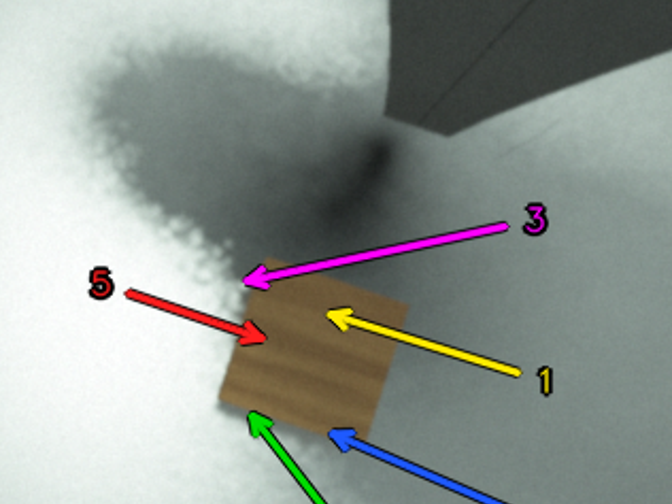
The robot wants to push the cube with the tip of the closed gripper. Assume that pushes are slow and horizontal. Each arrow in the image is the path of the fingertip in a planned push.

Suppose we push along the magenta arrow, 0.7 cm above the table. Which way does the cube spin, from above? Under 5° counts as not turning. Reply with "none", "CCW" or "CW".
CCW
